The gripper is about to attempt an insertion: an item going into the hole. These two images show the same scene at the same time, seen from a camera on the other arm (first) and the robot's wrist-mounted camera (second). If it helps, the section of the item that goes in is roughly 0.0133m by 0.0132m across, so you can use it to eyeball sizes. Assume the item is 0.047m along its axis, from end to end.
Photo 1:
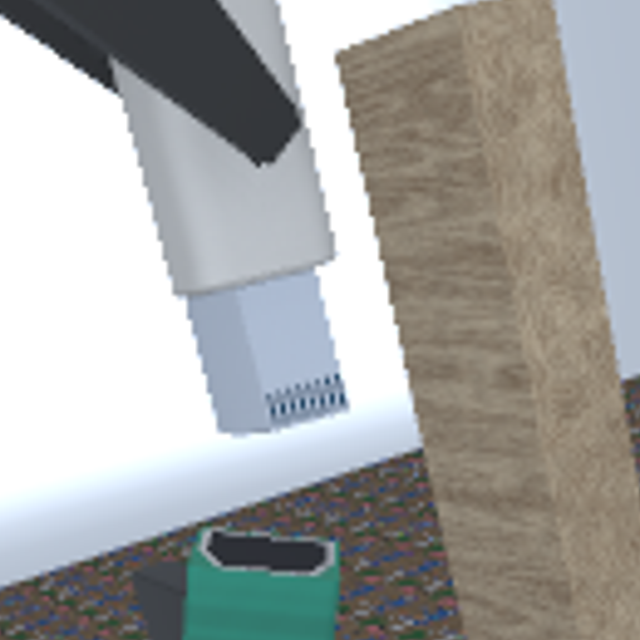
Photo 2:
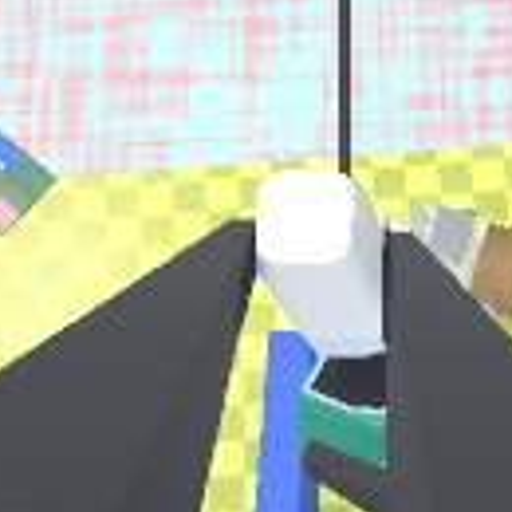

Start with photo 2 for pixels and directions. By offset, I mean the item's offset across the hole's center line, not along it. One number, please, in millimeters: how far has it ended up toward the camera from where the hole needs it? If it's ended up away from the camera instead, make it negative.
-1.8 mm
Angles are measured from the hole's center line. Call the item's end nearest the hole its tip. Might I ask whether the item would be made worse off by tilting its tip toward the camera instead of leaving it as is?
No
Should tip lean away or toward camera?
toward
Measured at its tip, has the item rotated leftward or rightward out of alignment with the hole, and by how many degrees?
Rightward, 11°
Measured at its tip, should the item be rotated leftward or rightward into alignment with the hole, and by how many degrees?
Leftward, 11°
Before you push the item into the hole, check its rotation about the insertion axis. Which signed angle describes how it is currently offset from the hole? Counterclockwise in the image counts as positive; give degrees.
+22°
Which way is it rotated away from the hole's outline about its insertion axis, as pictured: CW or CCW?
CCW
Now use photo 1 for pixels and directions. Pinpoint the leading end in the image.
(291, 420)
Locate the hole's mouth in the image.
(267, 553)
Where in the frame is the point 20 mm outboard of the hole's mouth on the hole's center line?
(282, 375)
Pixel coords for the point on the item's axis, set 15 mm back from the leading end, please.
(256, 283)
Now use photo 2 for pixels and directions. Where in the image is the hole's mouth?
(359, 374)
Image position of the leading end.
(359, 320)
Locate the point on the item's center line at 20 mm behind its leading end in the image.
(339, 282)
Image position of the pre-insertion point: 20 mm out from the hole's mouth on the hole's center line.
(366, 313)
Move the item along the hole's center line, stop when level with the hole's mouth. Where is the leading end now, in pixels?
(353, 365)
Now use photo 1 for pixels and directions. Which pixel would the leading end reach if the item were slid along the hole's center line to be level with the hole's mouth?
(279, 550)
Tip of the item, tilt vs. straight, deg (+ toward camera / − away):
5°
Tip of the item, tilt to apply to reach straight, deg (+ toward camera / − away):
-5°
